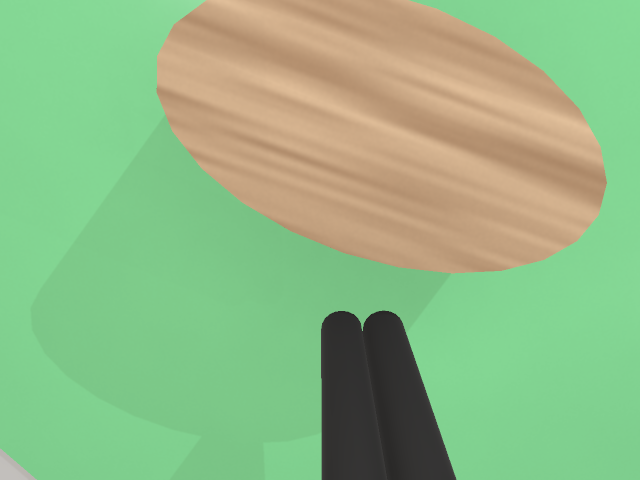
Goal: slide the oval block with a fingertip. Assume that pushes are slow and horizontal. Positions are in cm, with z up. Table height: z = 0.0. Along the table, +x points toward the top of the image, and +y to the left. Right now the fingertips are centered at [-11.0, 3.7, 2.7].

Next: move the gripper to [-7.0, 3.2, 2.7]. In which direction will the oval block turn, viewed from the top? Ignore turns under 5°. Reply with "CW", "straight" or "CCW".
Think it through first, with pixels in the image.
The push goes from [361, 361] to [397, 168].
In the image, it goes mostly up.
The center of mass is at [376, 130]. Projected to the push's height, it's at [381, 134].
The push's line passes right of the center of mass.
Pushing up, right of the center of mass, turns it counterclockwise.
Answer: CCW

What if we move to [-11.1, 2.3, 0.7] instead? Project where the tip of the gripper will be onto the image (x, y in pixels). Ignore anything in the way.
[412, 320]
